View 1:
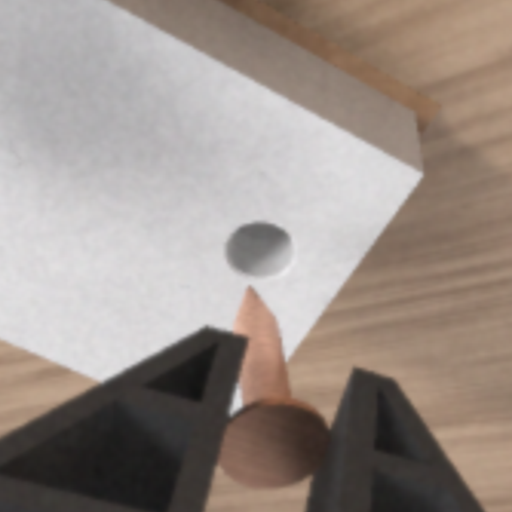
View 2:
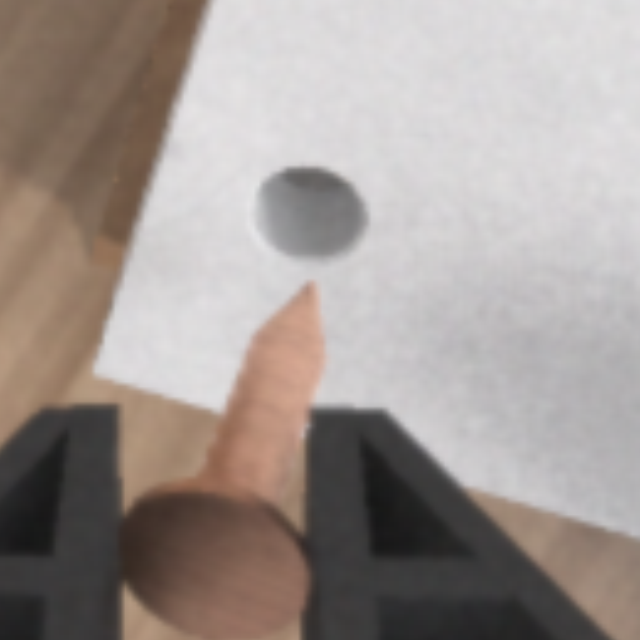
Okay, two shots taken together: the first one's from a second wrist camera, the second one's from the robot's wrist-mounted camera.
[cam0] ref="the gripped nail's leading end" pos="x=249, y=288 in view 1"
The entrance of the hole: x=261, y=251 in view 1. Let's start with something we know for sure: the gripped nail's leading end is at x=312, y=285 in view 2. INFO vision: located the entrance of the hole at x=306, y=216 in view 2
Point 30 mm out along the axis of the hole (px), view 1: x=252, y=415
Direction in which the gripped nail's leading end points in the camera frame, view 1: [-0.24, -0.56, 0.79]
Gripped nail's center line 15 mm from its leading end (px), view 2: x=259, y=432
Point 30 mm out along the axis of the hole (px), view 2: x=260, y=516
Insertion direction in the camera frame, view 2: [0.11, -0.51, 0.85]
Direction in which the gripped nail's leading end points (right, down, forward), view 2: [0.23, -0.50, 0.83]
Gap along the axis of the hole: 7.9 mm
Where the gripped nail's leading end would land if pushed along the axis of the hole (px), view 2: x=322, y=216
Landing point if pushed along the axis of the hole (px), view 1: x=252, y=250

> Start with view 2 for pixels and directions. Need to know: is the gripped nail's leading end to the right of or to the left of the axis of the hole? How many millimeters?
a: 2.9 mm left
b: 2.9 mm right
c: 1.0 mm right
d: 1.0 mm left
c
